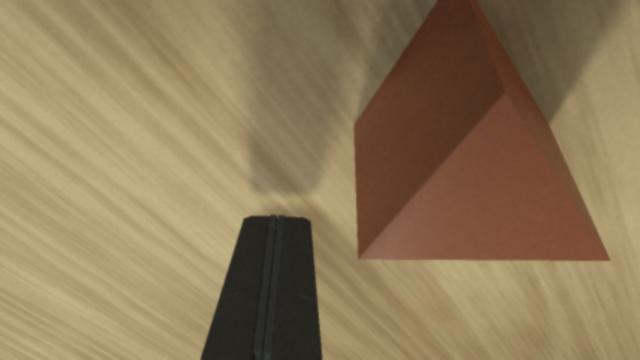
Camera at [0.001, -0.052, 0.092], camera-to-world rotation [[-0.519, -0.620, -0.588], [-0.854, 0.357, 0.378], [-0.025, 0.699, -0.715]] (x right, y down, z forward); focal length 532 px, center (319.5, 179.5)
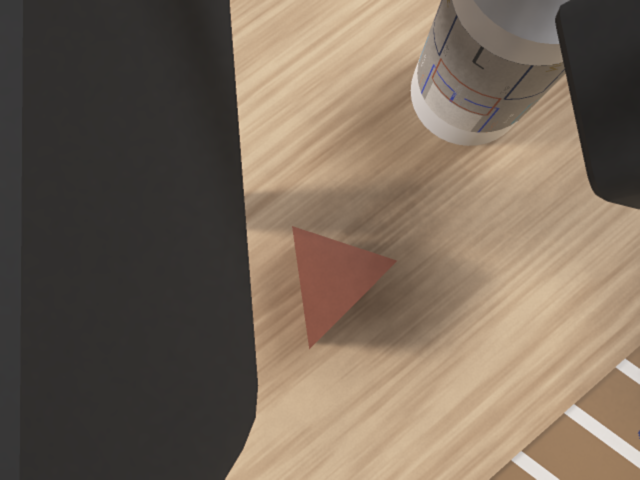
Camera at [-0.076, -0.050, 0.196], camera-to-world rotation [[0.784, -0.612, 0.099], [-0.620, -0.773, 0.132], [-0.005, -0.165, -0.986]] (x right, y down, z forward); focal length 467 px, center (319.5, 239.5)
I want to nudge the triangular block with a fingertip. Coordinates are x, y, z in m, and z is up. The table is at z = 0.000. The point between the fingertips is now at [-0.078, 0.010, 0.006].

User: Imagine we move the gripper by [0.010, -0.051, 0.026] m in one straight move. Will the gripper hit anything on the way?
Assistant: Yes.
